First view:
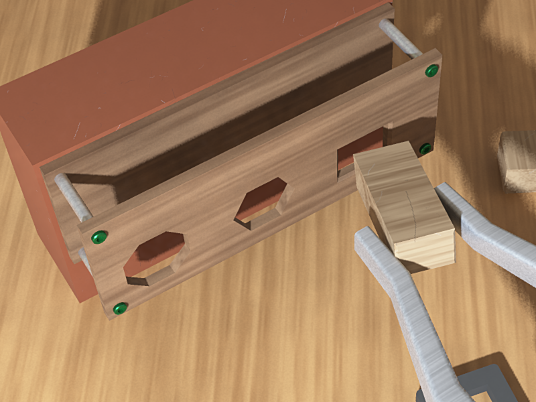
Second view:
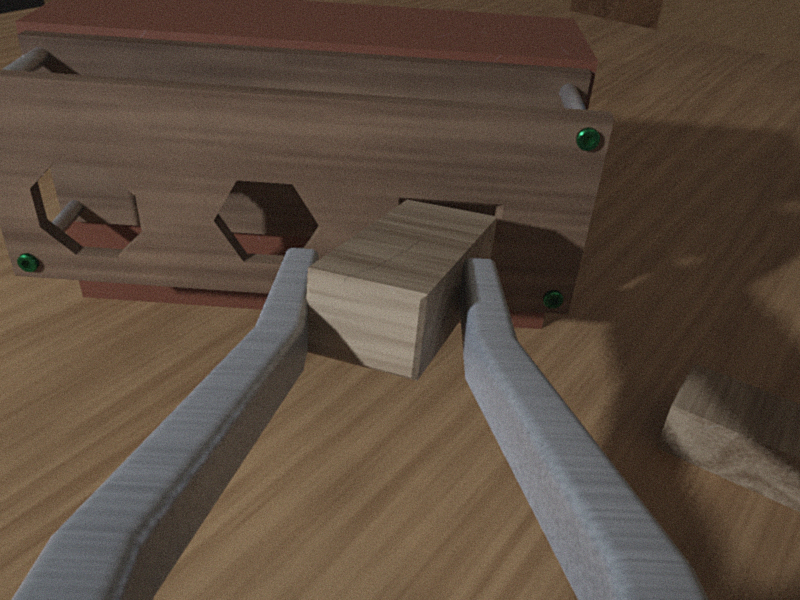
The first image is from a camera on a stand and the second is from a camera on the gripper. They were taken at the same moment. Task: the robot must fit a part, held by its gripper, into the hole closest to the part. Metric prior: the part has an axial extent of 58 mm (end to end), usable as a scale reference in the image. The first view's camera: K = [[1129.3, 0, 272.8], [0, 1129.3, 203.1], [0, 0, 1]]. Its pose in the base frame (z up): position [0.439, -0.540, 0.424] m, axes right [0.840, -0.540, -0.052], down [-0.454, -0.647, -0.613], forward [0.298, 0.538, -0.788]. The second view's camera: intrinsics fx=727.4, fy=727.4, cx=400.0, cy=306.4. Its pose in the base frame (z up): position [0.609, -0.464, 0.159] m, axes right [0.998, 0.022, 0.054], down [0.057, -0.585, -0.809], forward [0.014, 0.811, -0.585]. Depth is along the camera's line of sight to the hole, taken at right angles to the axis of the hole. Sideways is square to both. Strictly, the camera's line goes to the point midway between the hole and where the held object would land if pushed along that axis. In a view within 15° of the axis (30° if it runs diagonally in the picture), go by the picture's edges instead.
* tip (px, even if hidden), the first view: (381, 162)
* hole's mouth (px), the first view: (364, 152)
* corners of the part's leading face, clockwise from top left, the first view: (355, 154), (405, 141), (407, 171), (358, 183)
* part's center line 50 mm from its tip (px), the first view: (419, 240)
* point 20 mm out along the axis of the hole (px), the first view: (392, 183)
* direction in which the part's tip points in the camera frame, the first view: [-0.21, -0.62, 0.76]
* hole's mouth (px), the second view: (447, 237)
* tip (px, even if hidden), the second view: (448, 240)
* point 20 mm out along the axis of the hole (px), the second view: (448, 277)
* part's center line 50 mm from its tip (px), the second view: (377, 310)
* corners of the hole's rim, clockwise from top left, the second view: (403, 202), (498, 208), (489, 270), (399, 263)
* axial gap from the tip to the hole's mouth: 13 mm
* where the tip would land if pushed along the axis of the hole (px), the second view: (447, 215)
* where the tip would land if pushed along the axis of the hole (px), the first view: (363, 142)
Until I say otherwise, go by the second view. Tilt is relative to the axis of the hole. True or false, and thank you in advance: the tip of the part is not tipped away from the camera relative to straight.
False
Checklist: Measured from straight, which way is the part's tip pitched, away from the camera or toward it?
The tip is pitched 14° away from the camera.
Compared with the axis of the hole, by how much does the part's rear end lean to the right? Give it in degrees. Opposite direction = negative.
-16
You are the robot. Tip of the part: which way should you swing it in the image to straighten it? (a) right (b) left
b
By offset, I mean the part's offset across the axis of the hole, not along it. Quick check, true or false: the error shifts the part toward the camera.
True
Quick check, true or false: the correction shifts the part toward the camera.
False
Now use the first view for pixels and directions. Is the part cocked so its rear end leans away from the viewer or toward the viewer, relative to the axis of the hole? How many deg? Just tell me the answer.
toward, 19°
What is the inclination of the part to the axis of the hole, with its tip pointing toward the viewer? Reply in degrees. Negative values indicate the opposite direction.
-19
